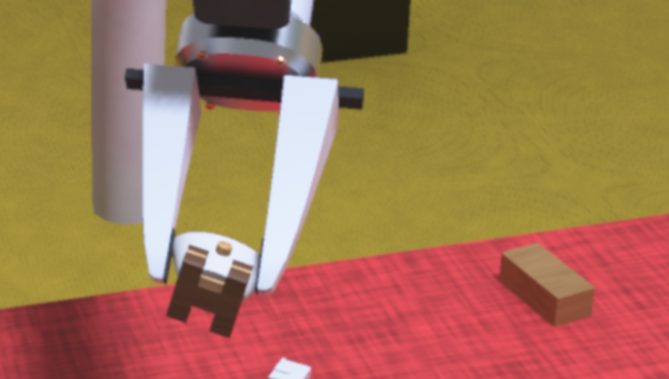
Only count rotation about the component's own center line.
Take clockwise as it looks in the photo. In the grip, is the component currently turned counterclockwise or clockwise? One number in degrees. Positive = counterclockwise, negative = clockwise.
-14

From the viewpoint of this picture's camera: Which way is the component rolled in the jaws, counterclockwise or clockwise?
Clockwise

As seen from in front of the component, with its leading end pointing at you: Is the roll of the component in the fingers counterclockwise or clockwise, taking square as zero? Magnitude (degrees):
Clockwise, 14°

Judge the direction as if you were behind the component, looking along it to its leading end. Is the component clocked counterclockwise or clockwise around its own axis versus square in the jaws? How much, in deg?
Counterclockwise, 14°
